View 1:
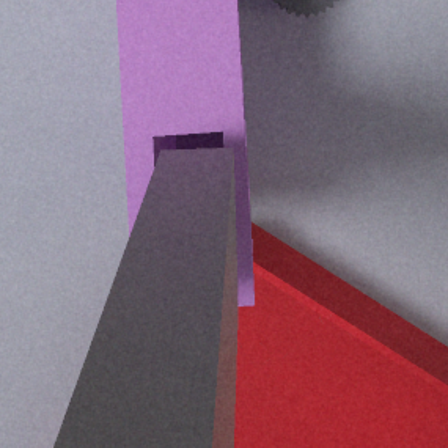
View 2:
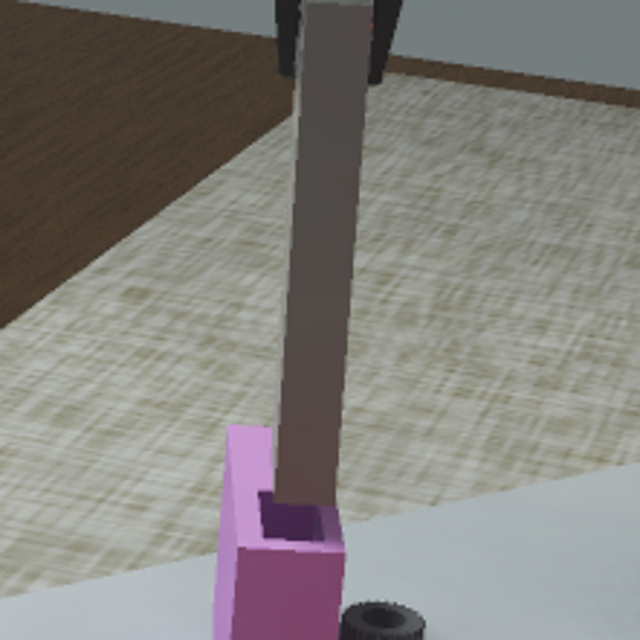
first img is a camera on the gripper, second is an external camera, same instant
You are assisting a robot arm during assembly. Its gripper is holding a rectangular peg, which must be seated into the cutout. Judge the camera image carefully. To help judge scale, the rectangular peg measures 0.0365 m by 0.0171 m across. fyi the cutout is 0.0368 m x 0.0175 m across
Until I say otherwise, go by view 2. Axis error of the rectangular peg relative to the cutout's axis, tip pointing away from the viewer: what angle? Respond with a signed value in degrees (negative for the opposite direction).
0

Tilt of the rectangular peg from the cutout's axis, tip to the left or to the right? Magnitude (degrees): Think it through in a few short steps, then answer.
Tip at [302, 481]
50 mm back along its center line: [314, 310]
If it were straight, that would be at [318, 311]
The difference has a component of 3.9 px to the left
At about 3.63 px/mm, that's 3.9 / 3.63 = 1.1 mm
Its rear end leans asin(1.1 / 50) = 1° that way, so its tip points to the right
Answer: right, 1 deg
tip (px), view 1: [199, 227]
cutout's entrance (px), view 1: [192, 208]
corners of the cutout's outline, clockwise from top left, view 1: [152, 136], [222, 131], [231, 279], [161, 285]
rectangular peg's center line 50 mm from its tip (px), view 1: [177, 367]
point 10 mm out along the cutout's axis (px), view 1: [189, 226]
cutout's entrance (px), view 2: [290, 515]
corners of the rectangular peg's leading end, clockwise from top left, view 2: [270, 456], [329, 459], [335, 506], [273, 503]
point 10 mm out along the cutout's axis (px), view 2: [293, 483]
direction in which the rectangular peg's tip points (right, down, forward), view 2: [-0.06, 0.90, 0.43]
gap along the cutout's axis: 10.7 mm
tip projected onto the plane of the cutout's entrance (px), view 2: [298, 516]
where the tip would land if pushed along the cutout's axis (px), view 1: [201, 207]
